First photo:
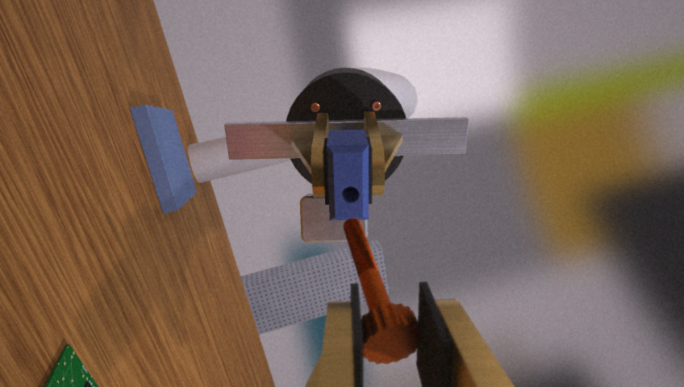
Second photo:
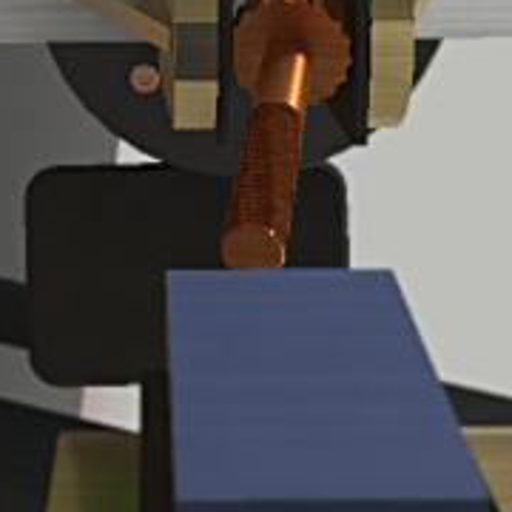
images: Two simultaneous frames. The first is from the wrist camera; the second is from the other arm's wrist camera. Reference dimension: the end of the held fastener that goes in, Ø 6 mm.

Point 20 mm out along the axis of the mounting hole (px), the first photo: [351, 217]
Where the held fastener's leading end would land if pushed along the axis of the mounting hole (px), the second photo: [281, 399]
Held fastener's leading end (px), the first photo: [351, 224]
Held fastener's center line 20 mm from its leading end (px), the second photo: [273, 137]
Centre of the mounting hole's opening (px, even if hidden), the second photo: [282, 401]
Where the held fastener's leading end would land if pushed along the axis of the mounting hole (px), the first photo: [350, 195]
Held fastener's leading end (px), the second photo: [252, 253]
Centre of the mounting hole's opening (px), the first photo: [350, 194]
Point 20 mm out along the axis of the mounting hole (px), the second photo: [258, 281]
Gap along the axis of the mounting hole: 25.2 mm
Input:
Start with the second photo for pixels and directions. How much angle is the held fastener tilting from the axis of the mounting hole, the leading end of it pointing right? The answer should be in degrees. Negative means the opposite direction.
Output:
-13
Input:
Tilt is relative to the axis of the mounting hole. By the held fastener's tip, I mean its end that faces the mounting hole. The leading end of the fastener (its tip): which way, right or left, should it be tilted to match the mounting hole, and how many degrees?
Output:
Right, 13°
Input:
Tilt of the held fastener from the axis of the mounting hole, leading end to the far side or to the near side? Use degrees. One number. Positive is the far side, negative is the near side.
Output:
+11
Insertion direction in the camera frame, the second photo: [-0.01, 0.30, -0.96]
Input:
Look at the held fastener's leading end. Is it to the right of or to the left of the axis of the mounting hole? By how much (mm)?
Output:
0.0 mm
